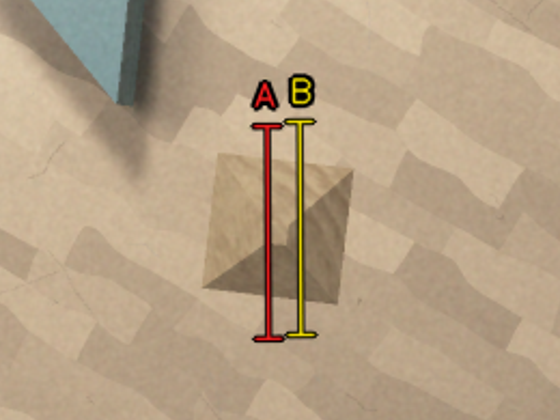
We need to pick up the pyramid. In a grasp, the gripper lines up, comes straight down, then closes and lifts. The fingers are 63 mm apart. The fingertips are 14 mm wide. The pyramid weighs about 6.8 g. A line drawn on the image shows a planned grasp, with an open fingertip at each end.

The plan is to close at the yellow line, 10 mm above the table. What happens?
It slips out of the fingers as they lift.
